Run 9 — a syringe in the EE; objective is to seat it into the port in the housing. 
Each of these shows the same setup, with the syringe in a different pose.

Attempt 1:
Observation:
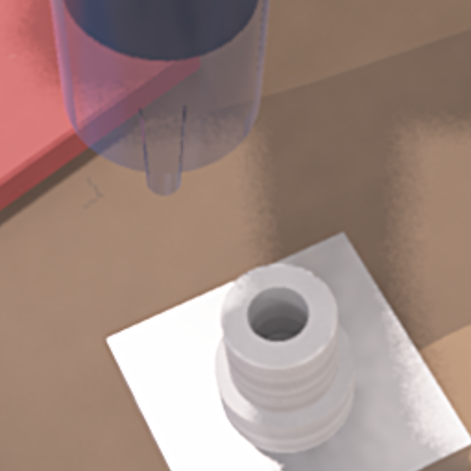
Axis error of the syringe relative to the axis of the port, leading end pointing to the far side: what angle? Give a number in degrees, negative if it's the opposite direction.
2
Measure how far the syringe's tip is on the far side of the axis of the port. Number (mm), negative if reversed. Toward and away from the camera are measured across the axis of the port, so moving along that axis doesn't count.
6.8
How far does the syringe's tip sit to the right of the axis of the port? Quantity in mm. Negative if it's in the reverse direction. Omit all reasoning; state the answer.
-9.9
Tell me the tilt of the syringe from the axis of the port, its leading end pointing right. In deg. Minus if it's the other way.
-7

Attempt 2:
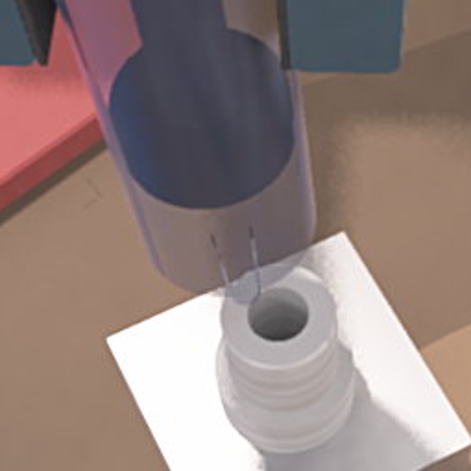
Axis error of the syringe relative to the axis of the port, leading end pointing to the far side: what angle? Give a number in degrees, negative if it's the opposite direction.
-1
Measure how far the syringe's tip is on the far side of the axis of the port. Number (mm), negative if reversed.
1.4
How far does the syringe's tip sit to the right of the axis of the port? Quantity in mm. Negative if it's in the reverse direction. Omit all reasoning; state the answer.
-3.4
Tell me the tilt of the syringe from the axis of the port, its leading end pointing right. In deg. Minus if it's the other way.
2

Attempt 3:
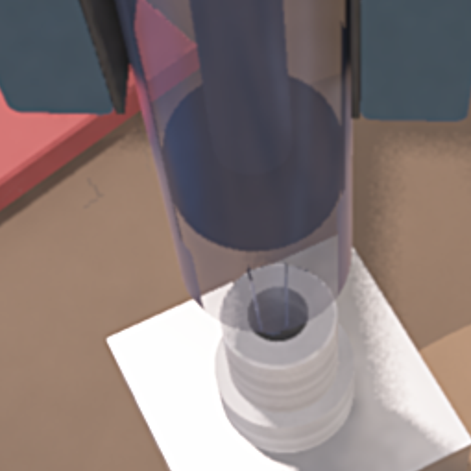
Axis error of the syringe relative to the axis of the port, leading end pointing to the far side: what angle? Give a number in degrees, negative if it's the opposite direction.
0
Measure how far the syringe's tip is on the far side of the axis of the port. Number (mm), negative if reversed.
-1.0
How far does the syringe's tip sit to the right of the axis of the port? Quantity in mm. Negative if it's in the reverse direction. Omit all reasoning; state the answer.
-0.7
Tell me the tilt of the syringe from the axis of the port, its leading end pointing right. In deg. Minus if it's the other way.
0

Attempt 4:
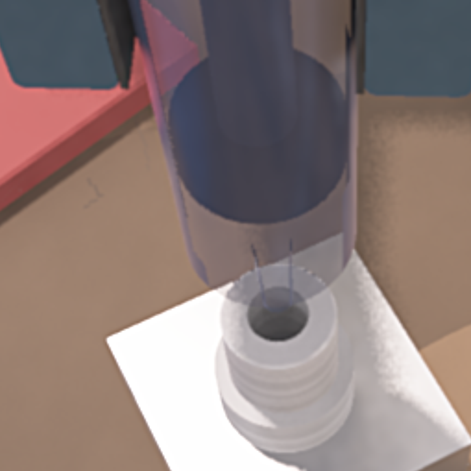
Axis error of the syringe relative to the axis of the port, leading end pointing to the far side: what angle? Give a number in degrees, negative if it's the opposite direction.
0
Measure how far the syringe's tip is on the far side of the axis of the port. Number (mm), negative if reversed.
1.3
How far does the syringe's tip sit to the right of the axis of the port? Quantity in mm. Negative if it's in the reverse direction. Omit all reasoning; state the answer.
0.1
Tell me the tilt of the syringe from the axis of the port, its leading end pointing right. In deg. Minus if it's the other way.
0

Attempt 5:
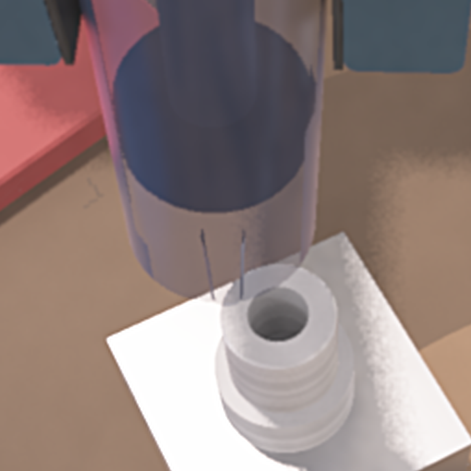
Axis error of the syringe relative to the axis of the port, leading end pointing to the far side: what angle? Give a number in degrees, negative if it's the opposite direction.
1
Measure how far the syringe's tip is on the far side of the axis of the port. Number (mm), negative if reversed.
-2.3
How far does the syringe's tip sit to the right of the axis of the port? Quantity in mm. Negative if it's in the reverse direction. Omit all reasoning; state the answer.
-5.4
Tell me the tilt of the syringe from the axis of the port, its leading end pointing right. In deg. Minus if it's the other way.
-3

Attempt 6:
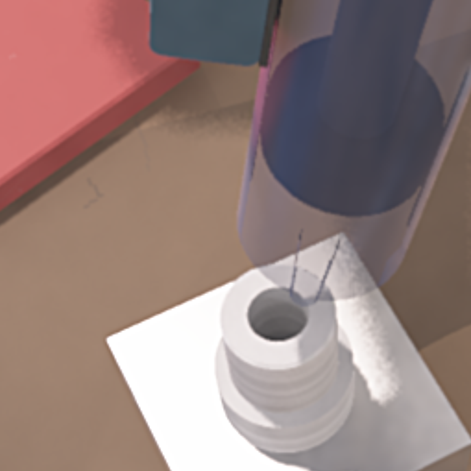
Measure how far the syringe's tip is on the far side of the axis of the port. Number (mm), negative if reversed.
1.0
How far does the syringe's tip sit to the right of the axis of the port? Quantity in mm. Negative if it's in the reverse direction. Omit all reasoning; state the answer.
3.3
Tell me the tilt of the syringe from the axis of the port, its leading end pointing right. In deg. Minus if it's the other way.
-9

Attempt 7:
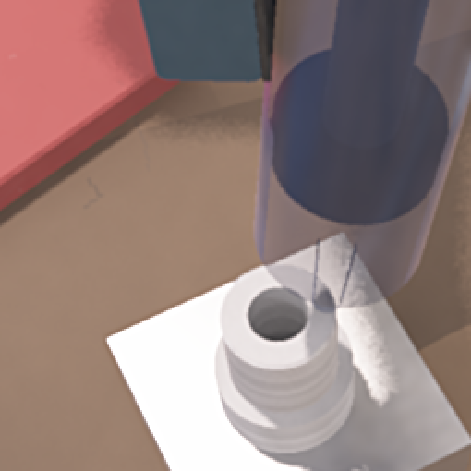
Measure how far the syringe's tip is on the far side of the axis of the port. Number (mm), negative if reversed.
1.1
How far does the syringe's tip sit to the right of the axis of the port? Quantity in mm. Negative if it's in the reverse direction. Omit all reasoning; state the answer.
5.9
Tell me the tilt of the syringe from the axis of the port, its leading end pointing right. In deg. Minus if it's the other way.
-6

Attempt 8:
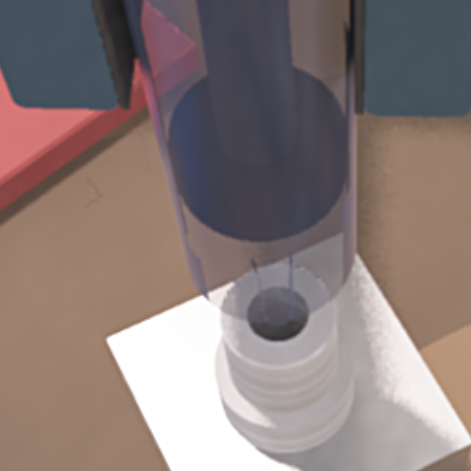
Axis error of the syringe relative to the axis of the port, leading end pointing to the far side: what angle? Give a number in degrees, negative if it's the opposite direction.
0
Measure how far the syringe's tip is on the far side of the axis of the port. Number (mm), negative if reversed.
0.0
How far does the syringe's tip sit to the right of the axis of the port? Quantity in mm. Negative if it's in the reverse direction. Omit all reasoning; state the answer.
0.0
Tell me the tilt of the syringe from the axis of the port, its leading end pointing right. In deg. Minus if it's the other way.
0
